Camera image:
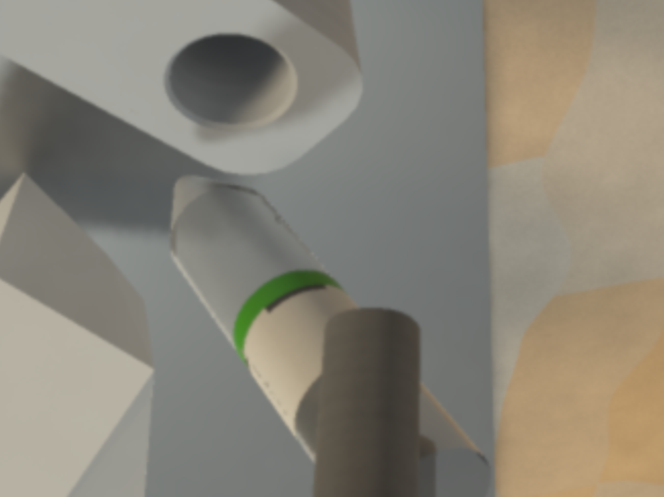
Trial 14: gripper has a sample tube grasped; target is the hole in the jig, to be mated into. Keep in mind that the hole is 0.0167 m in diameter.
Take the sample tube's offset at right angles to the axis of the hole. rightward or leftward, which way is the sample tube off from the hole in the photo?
leftward
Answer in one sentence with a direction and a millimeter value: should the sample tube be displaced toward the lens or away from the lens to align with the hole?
It should be displaced 13.3 mm toward the lens.
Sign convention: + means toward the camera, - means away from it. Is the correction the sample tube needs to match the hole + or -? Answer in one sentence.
The correction is +.
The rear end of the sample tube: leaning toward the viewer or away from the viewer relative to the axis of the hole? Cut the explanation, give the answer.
Toward
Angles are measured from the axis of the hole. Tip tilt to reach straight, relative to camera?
16° toward the camera.
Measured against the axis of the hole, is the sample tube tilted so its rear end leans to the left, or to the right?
Right
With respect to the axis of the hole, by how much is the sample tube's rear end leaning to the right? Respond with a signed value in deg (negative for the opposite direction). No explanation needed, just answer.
21
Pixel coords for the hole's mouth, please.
x=231, y=83
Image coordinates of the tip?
x=187, y=186
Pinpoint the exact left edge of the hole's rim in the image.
x=169, y=83
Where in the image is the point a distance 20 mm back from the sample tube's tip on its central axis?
x=242, y=258
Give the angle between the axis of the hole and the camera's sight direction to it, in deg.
42
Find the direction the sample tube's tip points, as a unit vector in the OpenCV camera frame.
[-0.55, -0.55, 0.63]
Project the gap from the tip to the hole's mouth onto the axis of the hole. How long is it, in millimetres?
7.0 mm
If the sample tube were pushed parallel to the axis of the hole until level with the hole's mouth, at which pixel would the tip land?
x=186, y=151
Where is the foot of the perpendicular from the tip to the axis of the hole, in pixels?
x=233, y=118
